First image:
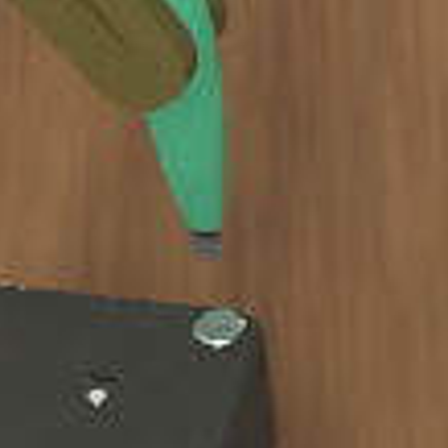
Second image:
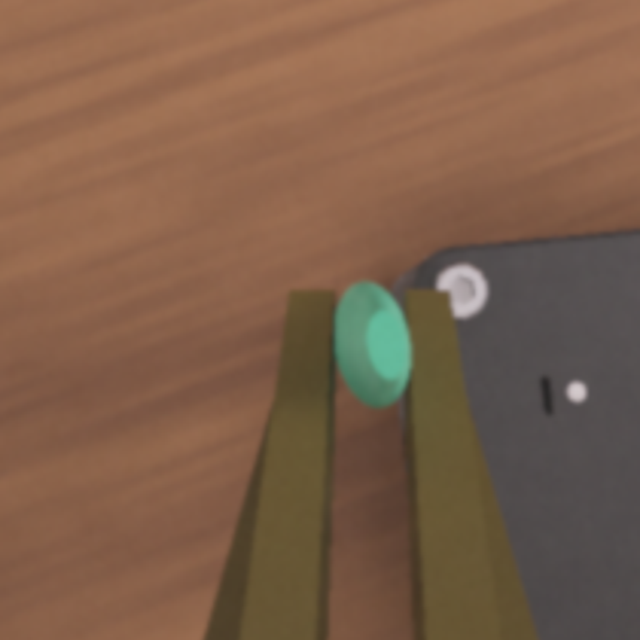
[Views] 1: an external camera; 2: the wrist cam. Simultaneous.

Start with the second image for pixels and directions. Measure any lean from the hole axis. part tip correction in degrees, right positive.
-5

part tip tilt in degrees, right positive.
5

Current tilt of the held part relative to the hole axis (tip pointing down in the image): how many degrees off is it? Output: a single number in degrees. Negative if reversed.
-3

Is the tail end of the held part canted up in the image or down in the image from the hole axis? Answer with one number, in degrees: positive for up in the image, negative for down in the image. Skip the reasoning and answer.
-3

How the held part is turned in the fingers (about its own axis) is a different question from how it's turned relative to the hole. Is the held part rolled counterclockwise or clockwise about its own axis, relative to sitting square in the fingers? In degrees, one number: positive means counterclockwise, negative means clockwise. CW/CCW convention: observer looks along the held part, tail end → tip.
9

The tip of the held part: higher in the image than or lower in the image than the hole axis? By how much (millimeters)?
5.6 mm higher

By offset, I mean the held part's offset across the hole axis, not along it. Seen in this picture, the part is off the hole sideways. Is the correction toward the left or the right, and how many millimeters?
Toward the right, 22.6 mm

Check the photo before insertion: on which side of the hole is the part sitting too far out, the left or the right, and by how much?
The left, 22.6 mm
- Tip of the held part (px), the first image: [210, 258]
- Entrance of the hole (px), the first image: [105, 376]
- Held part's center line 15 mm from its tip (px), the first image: [194, 167]
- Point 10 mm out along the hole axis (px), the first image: [94, 322]
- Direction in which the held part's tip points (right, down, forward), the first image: [0.06, 0.81, 0.59]
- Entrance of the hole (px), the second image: [547, 395]
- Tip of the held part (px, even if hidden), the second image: [355, 343]
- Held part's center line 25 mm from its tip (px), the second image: [365, 343]
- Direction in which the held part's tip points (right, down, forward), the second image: [-0.04, 0.26, 0.96]
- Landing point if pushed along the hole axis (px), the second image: [355, 343]
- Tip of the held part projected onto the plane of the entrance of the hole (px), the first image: [210, 259]
